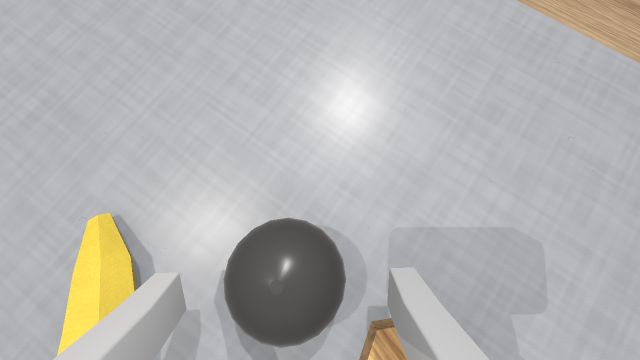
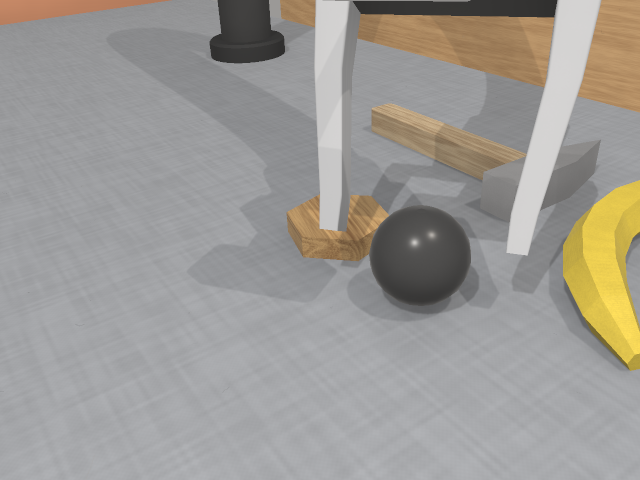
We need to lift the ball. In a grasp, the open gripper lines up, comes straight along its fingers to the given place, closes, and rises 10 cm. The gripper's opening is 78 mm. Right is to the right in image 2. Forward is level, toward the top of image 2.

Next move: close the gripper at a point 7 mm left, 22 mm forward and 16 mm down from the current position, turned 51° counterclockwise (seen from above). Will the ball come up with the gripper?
No
